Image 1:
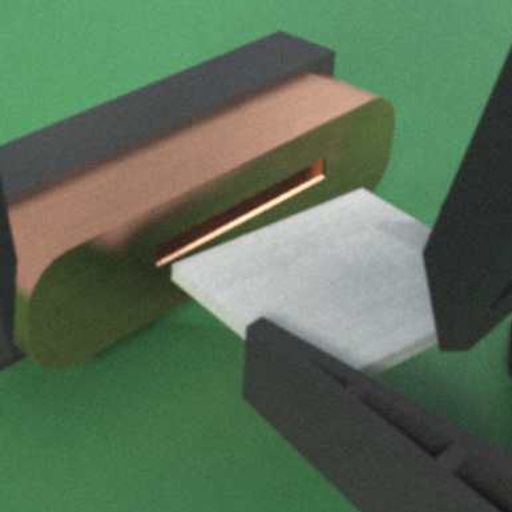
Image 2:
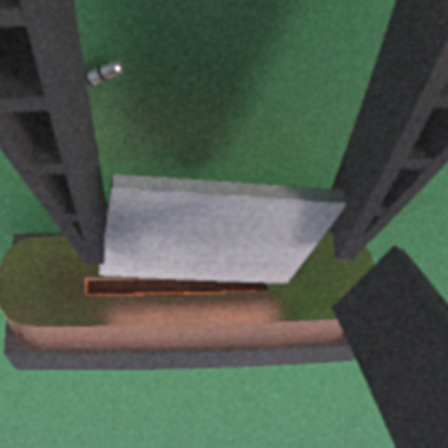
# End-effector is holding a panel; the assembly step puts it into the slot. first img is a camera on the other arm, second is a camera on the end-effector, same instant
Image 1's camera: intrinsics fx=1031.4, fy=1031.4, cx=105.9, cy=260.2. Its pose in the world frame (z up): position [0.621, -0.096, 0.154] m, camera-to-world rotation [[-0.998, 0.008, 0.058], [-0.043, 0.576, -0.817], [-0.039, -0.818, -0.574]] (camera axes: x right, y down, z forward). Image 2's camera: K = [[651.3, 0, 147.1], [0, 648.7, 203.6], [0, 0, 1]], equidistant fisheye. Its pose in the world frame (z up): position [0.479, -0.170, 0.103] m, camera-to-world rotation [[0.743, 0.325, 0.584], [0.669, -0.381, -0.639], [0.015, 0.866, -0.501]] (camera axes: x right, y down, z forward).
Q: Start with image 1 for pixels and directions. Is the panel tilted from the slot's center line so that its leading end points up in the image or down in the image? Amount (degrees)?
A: Up, 5°
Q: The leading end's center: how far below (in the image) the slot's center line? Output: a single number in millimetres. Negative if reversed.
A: +1.8
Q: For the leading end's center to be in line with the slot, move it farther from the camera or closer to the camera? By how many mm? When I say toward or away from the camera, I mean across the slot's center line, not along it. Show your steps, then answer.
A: Image 1: leading end at (270, 231), slot at (246, 209)
Image 2: leading end at (195, 273), slot at (177, 285)
Let g be the gap along the axis, d the offset away from image 1's camera, and s the offset downward in image 1
s ≈ 1.8 mm
In image 1 it looks 6.9 mm out along the axis: 0.82 g + 0.57 d = 6.9
In image 2 it looks 4.5 mm across the axis (right is positive): -0.83 d + 0.56 s = 4.5
Solving: g = 11.3 mm, d = -4.2 mm
Answer: Farther, 4.2 mm
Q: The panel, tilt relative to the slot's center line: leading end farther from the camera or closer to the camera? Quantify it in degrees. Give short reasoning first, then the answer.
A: Leading end at (270, 231)
30 mm back along its center line: (371, 300)
If it were straight, that would be at (384, 293)
The difference has a component of 6.8 px closer to the camera
At about 2.35 px/mm, that's 6.8 / 2.35 = 2.9 mm
Its tail end leans asin(2.9 / 30) = 6° that way, so its leading end points farther from the camera
Answer: Farther, 6°
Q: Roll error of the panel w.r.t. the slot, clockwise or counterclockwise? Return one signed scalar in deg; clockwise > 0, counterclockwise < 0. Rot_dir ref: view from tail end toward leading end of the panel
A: +1
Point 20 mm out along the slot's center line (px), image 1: (315, 245)
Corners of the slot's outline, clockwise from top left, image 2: (87, 279), (266, 276), (268, 289), (86, 293)
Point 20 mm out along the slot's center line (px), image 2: (180, 255)
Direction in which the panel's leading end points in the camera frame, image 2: [-0.12, 0.50, 0.86]
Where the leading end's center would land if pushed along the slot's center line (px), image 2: (193, 289)
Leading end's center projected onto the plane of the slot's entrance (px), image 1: (232, 210)
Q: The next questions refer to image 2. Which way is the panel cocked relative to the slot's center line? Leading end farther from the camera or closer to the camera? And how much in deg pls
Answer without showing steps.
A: Closer, 1°
